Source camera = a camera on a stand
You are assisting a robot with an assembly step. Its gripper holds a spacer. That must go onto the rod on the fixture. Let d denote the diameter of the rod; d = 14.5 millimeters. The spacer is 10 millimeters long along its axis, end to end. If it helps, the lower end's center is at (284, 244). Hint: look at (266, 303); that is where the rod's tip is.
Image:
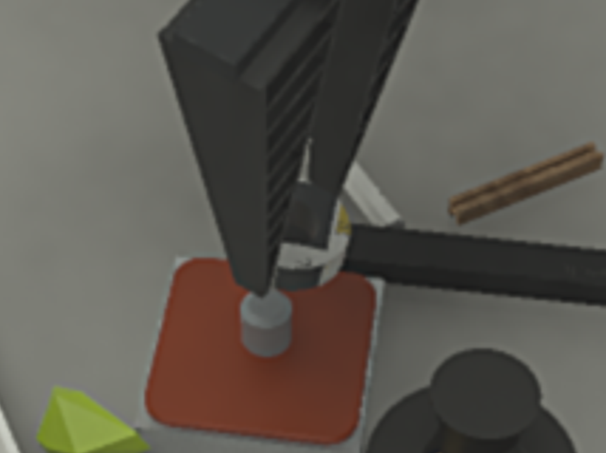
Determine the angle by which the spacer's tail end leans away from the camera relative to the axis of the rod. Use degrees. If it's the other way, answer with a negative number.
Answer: -1

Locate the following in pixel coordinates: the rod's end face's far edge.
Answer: (266, 289)

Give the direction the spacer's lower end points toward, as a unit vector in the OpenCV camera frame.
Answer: [-0.16, 0.58, 0.80]

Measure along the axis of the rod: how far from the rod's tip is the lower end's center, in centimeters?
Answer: 2.7 cm

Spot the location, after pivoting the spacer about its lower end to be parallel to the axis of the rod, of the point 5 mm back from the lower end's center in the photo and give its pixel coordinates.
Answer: (284, 232)

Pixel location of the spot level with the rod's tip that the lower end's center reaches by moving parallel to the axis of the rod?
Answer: (284, 306)

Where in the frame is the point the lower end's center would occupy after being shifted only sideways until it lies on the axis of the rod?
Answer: (265, 241)
